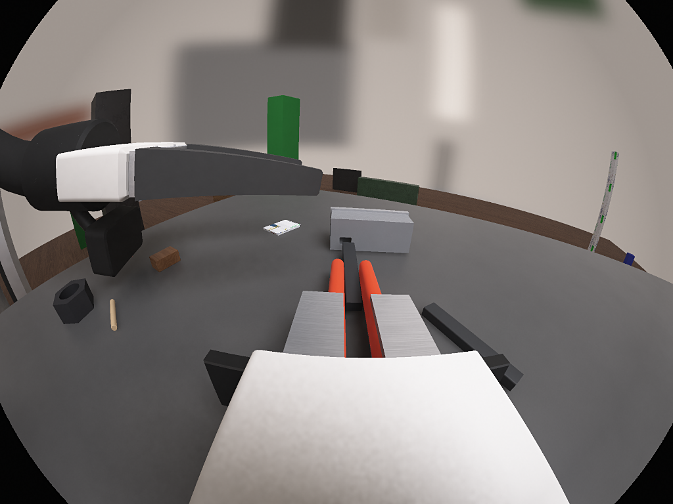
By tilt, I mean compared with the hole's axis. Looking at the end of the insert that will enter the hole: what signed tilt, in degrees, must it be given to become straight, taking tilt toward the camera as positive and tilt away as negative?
-4°

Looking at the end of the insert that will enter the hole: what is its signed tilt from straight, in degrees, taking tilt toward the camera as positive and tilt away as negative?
4°

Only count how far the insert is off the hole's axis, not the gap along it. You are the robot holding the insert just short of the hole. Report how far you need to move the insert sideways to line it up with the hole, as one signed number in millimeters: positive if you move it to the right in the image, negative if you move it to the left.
-2.2 mm

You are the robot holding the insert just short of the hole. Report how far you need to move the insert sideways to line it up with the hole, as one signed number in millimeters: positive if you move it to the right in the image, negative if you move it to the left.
-2.2 mm

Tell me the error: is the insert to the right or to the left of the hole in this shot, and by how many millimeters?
To the right, 2.2 millimeters

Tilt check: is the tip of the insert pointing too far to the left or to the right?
left

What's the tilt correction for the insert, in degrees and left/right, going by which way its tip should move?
2° right
